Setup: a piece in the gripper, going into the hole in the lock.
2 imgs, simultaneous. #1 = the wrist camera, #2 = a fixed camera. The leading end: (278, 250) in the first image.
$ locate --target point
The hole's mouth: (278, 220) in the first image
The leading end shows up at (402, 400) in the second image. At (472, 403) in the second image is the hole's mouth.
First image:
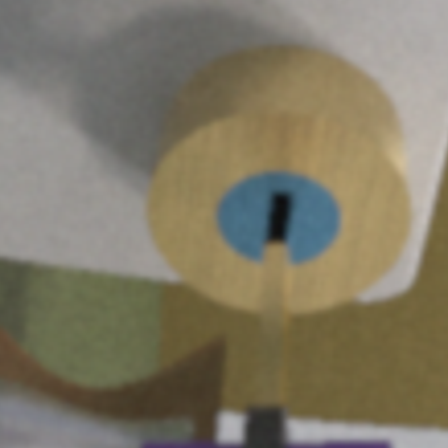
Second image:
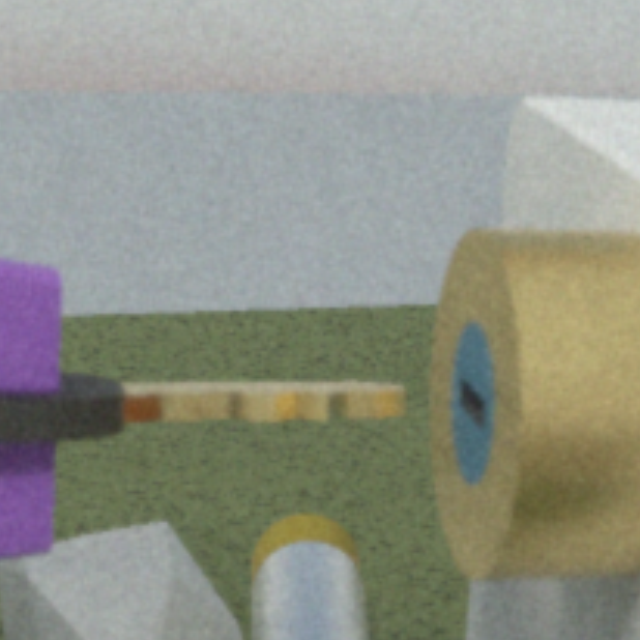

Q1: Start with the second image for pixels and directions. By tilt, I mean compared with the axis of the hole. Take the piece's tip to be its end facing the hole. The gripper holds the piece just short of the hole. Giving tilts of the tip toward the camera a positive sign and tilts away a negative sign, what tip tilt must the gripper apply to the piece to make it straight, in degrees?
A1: +4°
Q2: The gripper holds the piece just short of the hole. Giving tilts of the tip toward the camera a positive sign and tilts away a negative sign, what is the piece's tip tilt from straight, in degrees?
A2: -4°
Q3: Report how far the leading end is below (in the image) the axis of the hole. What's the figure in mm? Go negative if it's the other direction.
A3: 0
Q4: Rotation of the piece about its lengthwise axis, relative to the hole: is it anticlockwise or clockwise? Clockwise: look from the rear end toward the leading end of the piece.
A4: anticlockwise
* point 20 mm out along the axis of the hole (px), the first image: (273, 347)
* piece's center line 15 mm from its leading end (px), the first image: (274, 356)
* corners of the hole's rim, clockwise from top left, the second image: (461, 373), (486, 402), (483, 433), (459, 403)
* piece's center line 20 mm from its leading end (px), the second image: (169, 403)
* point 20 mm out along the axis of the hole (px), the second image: (238, 402)
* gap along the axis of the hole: 6 mm
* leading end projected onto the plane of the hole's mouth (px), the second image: (470, 400)
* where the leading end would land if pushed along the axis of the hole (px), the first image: (279, 215)
